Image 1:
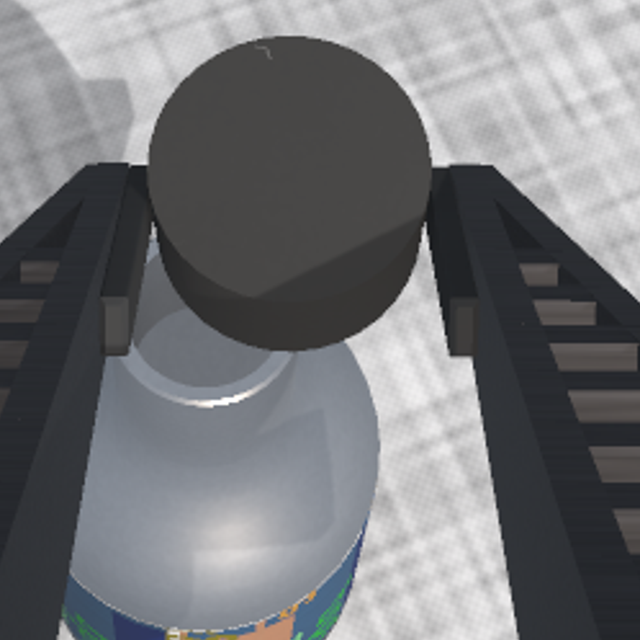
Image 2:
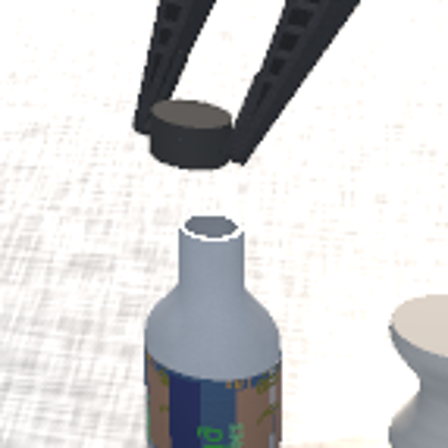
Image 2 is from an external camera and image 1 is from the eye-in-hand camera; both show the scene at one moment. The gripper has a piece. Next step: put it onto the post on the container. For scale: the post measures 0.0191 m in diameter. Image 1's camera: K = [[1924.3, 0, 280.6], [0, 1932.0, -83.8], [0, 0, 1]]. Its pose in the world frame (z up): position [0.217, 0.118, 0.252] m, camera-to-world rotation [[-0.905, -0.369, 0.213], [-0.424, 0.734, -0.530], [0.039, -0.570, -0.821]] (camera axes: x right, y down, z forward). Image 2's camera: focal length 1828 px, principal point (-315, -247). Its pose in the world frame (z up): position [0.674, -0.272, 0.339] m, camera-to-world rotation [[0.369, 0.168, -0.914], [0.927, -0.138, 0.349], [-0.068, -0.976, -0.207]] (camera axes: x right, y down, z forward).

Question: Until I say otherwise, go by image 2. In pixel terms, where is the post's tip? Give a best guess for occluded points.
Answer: (210, 225)

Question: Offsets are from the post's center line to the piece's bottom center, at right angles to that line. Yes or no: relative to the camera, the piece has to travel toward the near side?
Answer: Yes

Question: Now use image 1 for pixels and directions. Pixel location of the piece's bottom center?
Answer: (289, 222)

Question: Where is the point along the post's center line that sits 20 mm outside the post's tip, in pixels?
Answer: (207, 221)

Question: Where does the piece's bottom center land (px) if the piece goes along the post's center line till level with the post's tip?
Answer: (280, 315)

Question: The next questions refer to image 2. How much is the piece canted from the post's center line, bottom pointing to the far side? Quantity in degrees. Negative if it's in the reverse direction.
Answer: -3

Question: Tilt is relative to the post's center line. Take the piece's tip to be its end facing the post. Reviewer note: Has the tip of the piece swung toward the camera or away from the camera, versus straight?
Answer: The tip has swung 3° toward the camera.

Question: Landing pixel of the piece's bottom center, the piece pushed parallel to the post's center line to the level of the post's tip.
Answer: (189, 219)

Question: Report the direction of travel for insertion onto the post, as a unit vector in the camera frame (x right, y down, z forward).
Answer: [0.07, 0.98, 0.21]

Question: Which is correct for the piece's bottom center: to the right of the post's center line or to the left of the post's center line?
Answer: left

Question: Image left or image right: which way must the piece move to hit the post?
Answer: Image right

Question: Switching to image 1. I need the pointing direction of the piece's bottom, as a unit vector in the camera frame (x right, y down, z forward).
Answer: [0.00, 0.50, 0.87]

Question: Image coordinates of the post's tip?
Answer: (205, 311)

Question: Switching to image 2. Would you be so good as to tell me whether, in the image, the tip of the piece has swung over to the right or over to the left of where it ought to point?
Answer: It has swung 5° over to the left.

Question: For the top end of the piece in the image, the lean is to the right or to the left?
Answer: right

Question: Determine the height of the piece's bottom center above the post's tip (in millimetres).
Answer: 20.8

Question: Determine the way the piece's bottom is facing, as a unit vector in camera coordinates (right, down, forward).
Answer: [-0.02, 0.98, 0.17]

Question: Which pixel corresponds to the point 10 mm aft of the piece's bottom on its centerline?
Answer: (191, 124)

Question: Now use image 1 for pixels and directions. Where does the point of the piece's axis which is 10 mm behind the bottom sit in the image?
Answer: (289, 180)

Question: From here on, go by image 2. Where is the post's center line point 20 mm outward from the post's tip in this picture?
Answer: (210, 164)

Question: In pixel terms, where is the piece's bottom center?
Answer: (188, 155)

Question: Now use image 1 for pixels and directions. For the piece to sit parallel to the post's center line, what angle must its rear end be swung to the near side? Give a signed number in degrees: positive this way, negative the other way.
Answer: -5

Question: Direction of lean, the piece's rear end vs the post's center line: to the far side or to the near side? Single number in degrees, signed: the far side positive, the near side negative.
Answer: -5
